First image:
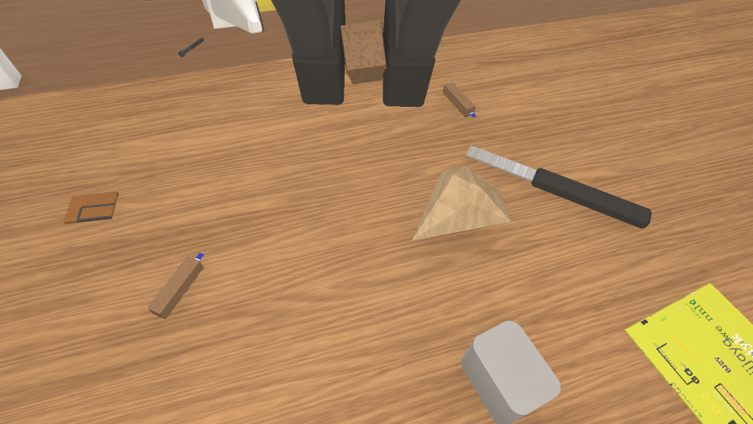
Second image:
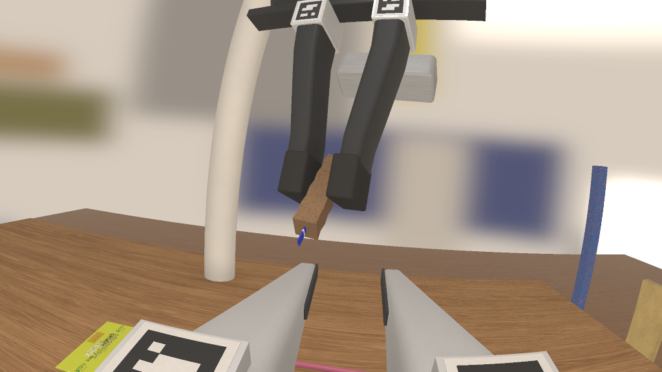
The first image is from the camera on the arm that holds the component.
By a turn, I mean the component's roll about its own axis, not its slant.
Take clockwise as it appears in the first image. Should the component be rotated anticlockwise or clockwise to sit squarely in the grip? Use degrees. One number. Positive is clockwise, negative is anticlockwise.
9.0
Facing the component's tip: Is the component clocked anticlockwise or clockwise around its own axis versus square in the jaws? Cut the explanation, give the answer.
Clockwise
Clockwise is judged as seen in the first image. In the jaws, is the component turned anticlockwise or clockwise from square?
Anticlockwise
